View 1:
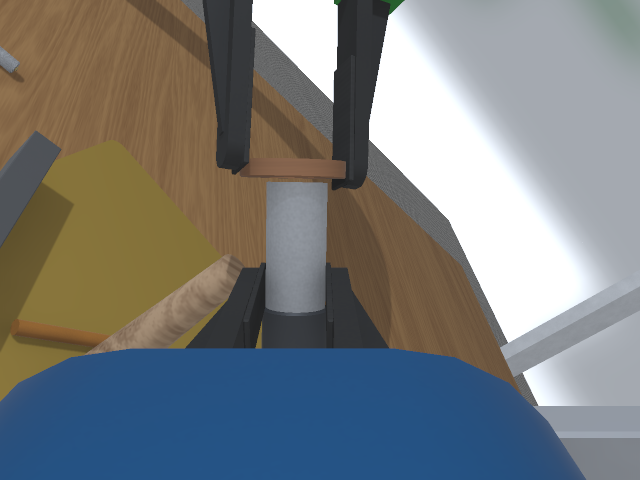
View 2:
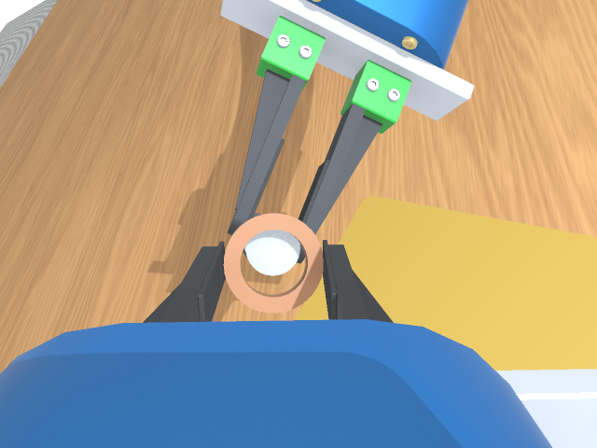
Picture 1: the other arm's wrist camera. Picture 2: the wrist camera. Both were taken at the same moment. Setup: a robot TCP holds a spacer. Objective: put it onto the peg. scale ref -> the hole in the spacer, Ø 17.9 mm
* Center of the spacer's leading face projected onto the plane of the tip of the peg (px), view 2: (272,261)
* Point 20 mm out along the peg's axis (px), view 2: (280,255)
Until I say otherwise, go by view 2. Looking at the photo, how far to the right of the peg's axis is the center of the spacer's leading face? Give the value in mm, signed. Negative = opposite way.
0
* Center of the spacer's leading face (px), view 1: (292,177)
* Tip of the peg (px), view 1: (297,182)
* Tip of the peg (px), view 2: (273,248)
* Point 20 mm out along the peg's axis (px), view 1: (298,98)
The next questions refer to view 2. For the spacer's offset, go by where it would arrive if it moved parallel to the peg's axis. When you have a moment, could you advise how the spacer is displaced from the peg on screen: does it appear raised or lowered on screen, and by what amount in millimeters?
Lowered, 4 mm
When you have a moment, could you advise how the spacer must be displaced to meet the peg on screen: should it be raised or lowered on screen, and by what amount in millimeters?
Raised, 4 mm
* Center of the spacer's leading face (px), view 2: (273,261)
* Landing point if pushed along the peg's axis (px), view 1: (292,182)
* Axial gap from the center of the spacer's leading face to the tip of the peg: 1 mm
